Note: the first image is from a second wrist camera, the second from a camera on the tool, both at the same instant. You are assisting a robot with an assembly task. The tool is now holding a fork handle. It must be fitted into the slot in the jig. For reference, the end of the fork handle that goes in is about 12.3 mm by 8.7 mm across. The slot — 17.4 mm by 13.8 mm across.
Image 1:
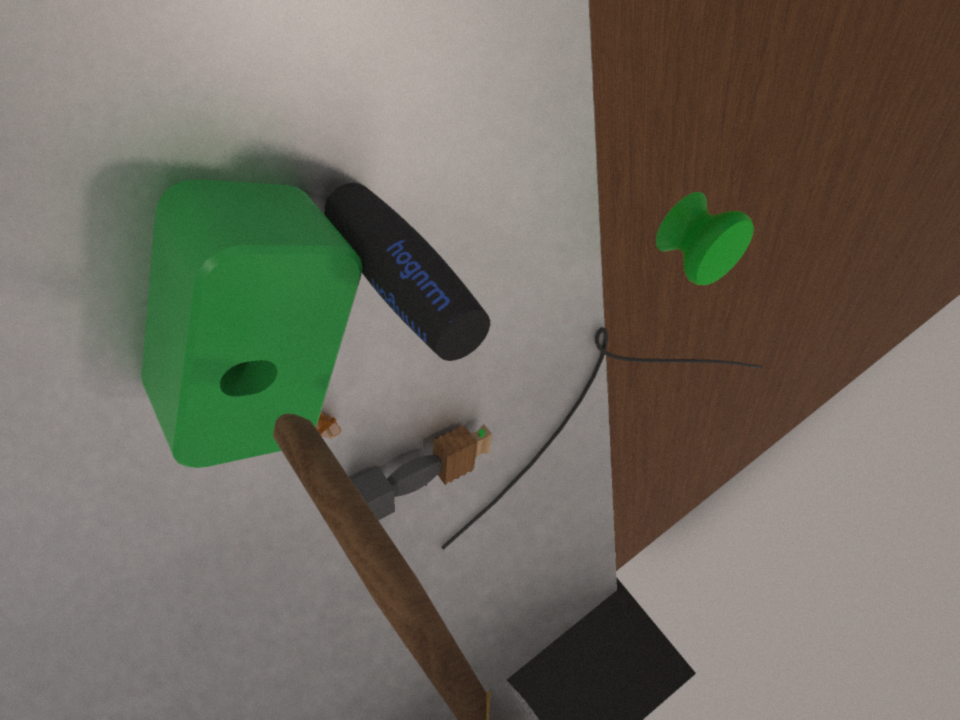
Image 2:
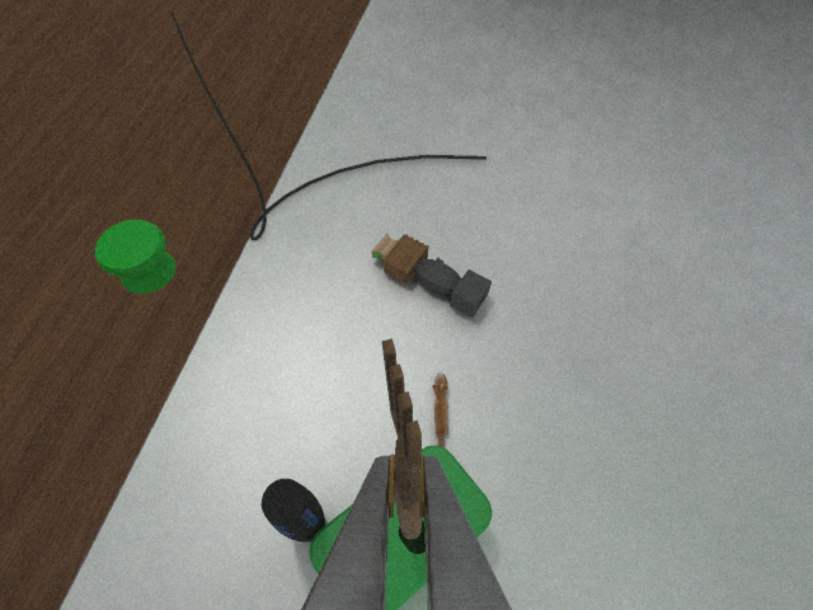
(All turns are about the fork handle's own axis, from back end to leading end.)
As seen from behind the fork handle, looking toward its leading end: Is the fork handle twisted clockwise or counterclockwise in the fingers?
Counterclockwise
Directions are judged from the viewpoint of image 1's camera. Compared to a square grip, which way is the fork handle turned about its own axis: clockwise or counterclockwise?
Counterclockwise
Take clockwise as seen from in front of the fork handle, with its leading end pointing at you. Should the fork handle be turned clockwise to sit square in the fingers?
No
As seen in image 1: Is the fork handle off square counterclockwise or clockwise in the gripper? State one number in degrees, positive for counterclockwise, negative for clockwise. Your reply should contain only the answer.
+16.2
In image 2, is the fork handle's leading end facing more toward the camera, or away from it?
Away
